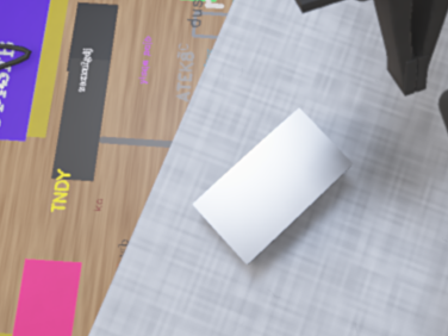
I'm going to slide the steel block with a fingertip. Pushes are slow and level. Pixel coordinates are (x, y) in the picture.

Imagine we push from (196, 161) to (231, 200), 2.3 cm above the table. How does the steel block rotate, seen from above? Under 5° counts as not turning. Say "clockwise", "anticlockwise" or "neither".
anticlockwise
